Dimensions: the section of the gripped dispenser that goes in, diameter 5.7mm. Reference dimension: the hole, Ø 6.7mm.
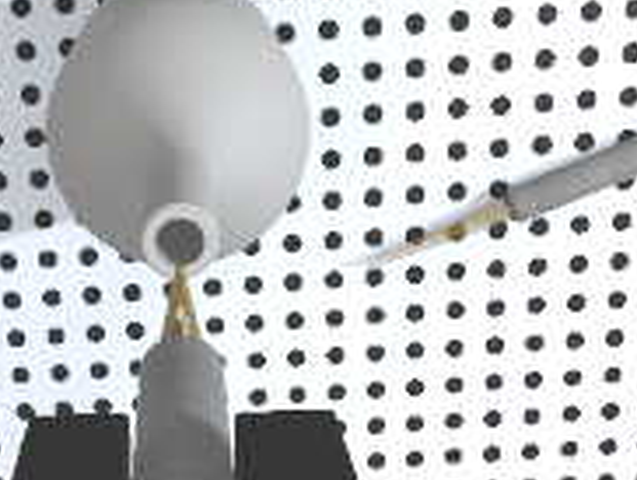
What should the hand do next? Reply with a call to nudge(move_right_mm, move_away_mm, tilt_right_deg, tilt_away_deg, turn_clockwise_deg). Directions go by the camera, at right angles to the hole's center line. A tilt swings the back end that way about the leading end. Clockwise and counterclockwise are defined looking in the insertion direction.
nudge(0.1, -0.1, 0, 0, 0)
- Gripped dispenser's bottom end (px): [179, 270]
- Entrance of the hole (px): [179, 242]
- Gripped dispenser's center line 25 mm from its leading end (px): [180, 338]
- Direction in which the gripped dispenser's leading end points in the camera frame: [0.00, -0.38, 0.93]
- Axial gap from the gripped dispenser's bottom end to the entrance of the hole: 12.5 mm
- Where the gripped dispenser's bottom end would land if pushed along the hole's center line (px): [179, 243]
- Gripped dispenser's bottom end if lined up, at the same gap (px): [180, 269]
